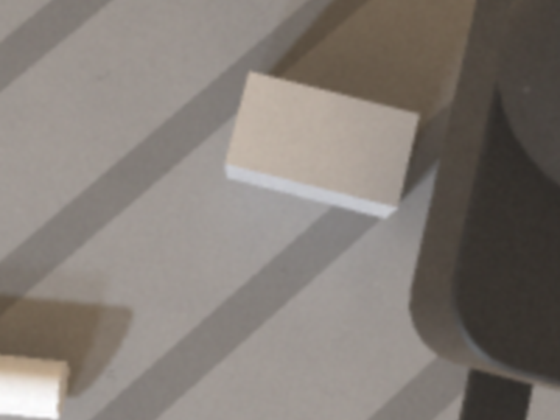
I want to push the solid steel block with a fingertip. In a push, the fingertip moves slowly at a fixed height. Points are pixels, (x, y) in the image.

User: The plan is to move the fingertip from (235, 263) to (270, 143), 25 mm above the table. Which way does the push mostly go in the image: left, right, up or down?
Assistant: up

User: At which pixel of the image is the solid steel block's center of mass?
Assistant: (319, 147)

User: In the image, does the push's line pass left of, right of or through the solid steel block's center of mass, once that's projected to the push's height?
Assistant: Left of it

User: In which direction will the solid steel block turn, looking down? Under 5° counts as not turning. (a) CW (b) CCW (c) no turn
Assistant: a
